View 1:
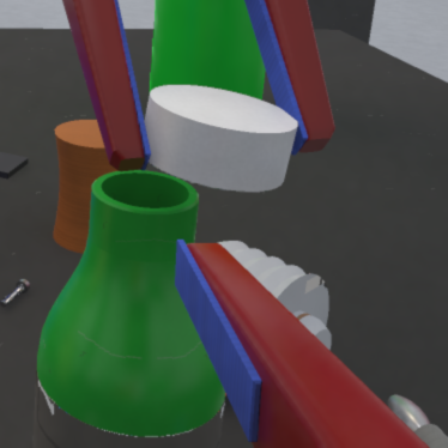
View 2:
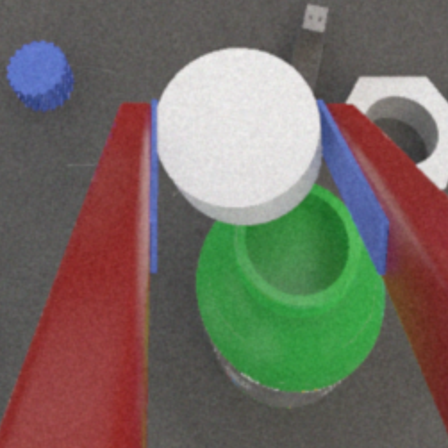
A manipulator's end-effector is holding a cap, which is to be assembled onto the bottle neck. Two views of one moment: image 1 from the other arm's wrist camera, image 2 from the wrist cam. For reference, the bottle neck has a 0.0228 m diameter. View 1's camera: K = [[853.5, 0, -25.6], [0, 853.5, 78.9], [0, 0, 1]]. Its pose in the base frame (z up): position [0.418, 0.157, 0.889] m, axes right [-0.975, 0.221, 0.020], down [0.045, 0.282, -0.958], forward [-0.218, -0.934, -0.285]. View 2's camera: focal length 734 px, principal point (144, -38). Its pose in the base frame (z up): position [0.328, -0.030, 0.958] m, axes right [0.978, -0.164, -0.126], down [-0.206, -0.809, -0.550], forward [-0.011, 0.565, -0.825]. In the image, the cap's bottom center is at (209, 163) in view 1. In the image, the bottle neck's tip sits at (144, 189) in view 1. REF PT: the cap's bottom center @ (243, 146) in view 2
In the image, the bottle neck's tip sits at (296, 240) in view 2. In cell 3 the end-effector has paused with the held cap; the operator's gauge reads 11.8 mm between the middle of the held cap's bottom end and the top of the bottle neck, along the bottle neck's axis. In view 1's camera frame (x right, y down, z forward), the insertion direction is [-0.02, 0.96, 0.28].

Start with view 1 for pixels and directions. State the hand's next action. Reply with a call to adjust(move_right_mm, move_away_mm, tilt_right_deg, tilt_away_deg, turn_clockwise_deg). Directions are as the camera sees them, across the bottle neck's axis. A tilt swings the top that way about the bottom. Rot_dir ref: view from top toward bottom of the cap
adjust(-12.4, 10.7, -6, -2, 0)
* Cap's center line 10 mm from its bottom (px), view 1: (220, 115)
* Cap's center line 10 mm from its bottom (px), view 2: (236, 126)
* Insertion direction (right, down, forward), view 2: [0.13, 0.55, 0.83]
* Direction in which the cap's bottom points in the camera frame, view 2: [0.24, 0.54, 0.81]
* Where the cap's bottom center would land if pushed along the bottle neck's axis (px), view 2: (244, 167)
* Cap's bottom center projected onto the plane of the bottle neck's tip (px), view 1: (204, 218)
